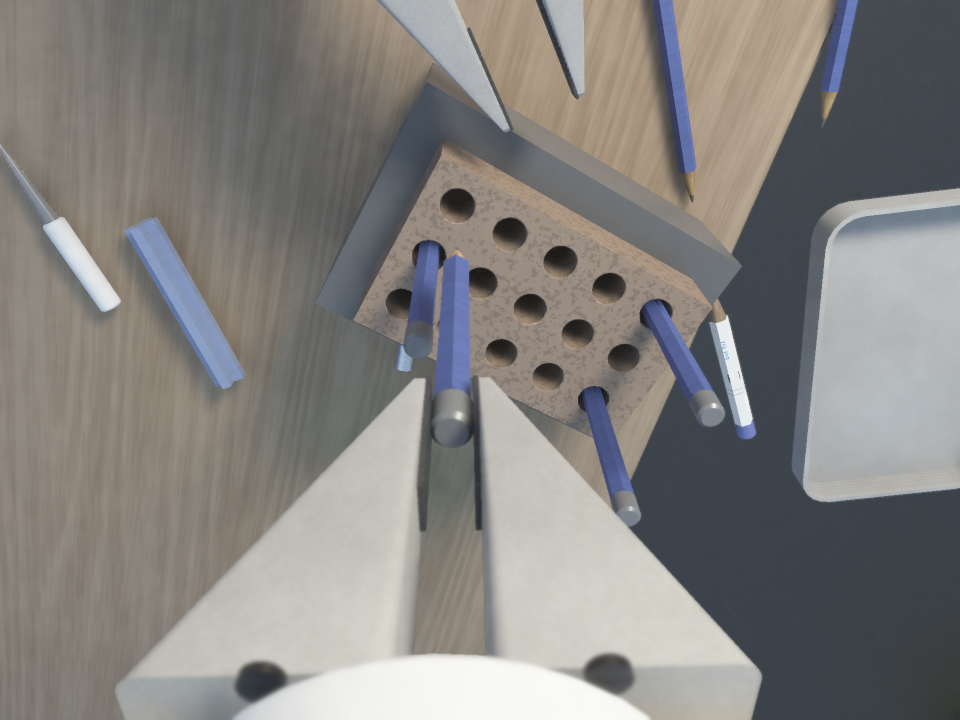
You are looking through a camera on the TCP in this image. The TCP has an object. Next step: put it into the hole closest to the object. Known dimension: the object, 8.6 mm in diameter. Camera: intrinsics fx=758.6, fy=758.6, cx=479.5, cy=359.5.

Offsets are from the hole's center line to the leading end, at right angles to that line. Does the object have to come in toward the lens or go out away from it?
in
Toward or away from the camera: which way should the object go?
Toward the camera
